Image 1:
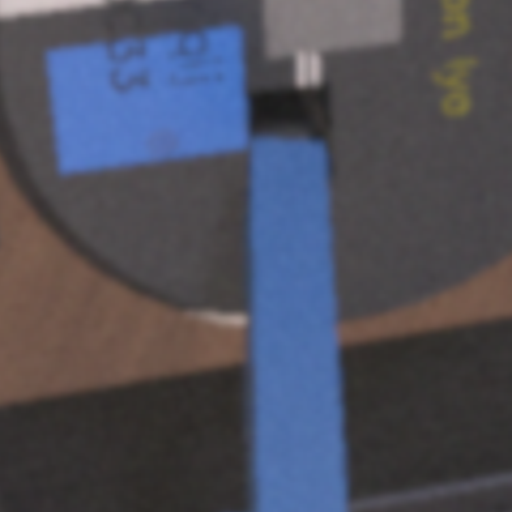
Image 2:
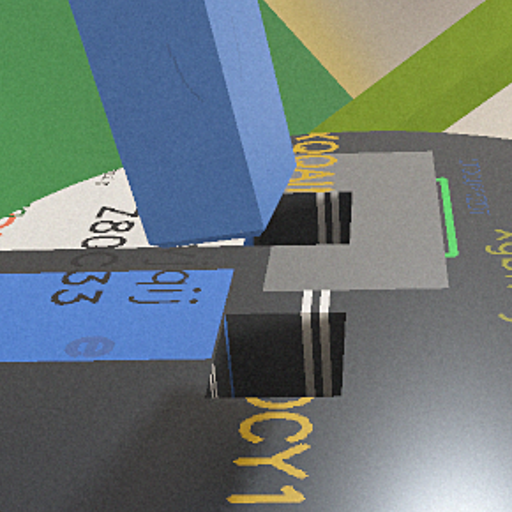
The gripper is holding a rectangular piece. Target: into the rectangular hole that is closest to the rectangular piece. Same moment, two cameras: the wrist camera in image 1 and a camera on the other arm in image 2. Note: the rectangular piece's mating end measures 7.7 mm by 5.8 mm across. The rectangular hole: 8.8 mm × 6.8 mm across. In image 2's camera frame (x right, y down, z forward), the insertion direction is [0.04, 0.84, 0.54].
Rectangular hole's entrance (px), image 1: x=290, y=136
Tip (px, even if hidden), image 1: x=283, y=181
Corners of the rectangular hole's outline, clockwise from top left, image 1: x=246, y=92, x=330, y=81, x=334, y=178, x=252, y=189
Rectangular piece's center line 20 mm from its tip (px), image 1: x=288, y=318
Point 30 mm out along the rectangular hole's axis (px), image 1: x=368, y=332
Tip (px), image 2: x=228, y=212
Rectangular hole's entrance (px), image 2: x=279, y=352
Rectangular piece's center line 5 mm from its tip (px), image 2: x=201, y=115
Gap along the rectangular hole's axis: 7.8 mm
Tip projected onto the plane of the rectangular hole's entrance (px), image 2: x=242, y=348
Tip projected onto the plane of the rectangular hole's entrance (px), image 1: x=265, y=133
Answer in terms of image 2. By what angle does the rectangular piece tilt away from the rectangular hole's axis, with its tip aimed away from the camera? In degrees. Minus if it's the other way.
-1
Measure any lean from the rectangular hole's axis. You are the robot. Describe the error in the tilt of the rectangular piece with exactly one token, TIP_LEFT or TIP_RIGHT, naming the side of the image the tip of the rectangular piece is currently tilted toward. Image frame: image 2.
TIP_RIGHT
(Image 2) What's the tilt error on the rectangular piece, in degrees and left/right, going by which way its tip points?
10° right
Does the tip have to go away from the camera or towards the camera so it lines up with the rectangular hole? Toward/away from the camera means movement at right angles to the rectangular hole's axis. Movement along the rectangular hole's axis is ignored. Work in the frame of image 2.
Towards
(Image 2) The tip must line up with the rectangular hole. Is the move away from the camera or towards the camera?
Towards
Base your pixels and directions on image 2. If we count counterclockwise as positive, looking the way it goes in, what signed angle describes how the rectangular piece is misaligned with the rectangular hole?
-8°
